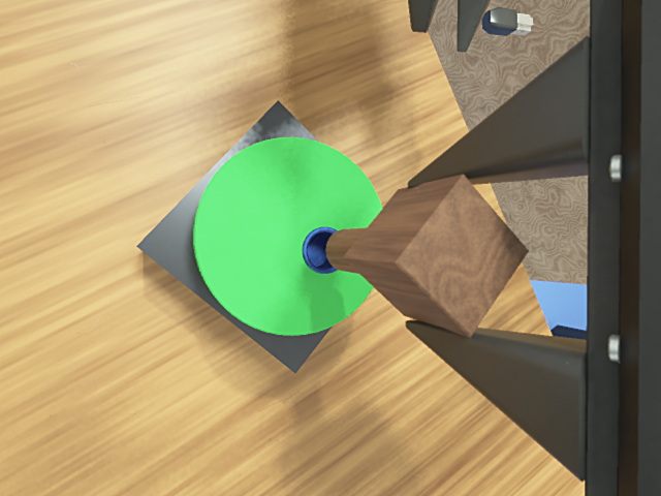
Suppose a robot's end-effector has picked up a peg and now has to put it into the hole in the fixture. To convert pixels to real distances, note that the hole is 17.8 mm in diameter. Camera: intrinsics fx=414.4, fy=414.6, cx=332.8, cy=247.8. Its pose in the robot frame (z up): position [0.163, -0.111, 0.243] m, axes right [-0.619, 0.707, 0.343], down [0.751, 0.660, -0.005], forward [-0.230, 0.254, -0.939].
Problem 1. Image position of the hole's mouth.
(325, 250)

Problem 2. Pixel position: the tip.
(344, 250)

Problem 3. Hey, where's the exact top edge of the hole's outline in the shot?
(325, 231)

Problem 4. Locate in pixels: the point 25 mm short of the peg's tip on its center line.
(371, 251)

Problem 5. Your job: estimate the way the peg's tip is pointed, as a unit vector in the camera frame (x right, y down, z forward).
[-0.36, -0.02, 0.93]

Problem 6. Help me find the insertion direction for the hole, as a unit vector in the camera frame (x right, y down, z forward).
[-0.34, 0.00, 0.94]

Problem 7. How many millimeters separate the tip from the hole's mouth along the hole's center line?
27 mm

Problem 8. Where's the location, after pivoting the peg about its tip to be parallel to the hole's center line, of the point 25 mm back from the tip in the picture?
(370, 250)

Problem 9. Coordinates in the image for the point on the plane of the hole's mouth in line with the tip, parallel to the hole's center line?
(323, 250)

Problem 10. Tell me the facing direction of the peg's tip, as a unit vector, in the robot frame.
[0.00, -0.03, -1.00]

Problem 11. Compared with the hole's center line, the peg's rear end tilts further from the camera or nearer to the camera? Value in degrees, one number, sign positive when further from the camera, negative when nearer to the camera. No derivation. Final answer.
1

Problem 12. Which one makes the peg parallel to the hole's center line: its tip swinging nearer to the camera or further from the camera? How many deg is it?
further, 1°

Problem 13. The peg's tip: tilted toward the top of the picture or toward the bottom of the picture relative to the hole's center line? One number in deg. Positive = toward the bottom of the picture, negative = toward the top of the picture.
-1

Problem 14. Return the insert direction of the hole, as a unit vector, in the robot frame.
[0.00, 0.00, -1.00]

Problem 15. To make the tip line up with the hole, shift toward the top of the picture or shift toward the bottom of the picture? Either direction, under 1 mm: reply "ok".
ok

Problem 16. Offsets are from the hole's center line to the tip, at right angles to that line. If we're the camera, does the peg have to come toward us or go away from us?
away from us

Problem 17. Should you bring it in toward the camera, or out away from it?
Out away from it

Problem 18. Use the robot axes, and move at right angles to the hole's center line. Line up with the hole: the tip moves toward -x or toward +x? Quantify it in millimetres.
-x, 1 mm
